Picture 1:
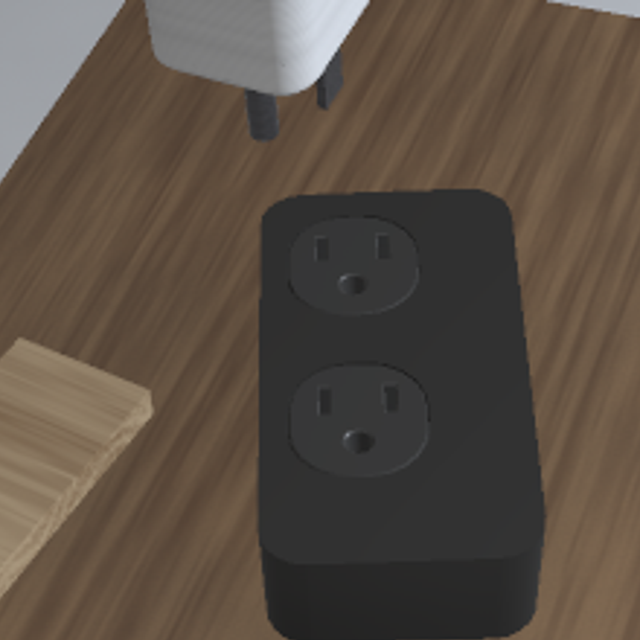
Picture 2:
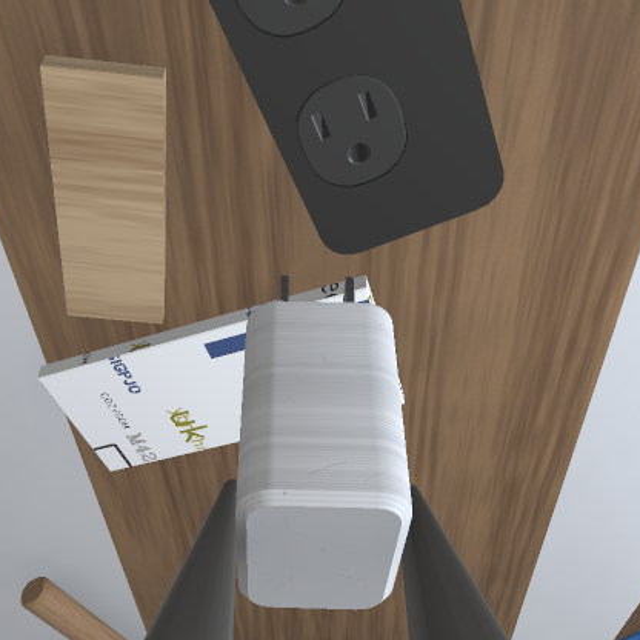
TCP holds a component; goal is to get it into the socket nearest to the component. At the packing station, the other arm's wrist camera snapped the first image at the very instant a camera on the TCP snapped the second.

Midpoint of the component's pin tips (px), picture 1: [280, 109]
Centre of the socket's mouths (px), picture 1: [358, 418]
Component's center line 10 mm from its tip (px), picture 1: [275, 56]
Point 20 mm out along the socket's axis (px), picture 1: [355, 341]
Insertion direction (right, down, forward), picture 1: [0.03, 0.56, 0.83]
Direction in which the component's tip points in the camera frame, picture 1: [0.06, 0.52, 0.85]
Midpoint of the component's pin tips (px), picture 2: [314, 307]
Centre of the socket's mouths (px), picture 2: [351, 134]
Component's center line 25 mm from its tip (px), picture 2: [316, 396]
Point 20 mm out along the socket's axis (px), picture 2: [355, 174]
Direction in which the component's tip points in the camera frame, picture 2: [0.03, -0.79, 0.62]
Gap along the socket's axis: 68.3 mm
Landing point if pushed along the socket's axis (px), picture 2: [309, 143]
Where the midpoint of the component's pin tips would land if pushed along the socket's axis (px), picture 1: [301, 411]

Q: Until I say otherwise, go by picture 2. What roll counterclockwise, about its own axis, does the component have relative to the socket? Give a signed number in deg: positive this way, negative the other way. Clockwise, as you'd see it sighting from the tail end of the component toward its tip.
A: -25.2

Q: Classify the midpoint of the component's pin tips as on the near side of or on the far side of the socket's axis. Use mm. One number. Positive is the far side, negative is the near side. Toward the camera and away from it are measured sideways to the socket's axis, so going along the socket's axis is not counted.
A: 1.2

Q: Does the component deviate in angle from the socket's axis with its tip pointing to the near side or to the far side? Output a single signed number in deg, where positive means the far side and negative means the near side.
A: -2.8

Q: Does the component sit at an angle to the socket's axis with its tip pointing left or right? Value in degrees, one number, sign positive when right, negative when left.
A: 0.6

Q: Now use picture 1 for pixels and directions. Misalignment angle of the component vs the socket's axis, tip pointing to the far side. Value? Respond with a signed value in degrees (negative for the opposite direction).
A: 2.4

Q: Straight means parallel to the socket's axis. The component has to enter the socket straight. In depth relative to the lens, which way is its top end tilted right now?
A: Toward the lens
